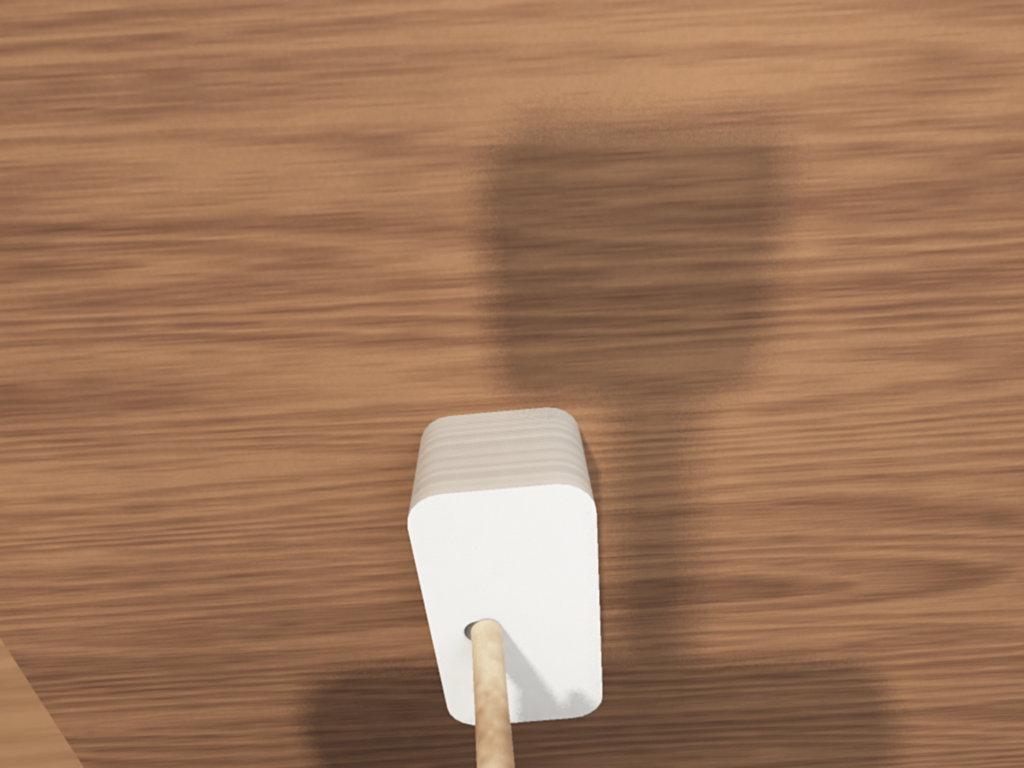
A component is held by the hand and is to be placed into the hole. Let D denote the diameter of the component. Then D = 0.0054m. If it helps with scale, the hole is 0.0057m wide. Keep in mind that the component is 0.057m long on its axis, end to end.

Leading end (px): (486, 629)
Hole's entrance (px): (479, 633)
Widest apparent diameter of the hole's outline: 32 px
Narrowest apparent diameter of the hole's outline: 22 px
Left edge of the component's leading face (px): (471, 629)
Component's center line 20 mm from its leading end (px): (493, 739)
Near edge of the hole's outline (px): (480, 622)
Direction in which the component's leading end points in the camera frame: [-0.09, -0.50, 0.86]
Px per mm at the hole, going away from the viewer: 3.9
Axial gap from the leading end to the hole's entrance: 0 mm
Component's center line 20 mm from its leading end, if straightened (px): (485, 739)
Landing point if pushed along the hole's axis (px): (486, 627)
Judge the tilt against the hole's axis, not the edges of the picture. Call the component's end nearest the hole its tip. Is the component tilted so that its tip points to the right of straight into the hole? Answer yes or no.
no
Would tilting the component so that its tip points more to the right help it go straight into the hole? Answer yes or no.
yes
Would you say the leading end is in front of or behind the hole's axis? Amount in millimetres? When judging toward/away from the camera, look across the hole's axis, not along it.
In front, 1 mm
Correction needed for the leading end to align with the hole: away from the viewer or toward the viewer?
Away
